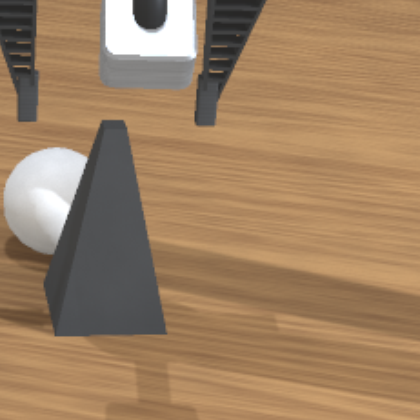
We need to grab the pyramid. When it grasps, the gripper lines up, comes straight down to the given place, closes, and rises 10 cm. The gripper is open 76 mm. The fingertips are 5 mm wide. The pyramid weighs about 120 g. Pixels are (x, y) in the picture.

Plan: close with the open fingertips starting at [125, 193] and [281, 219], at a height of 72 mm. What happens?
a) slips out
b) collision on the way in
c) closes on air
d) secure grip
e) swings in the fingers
b
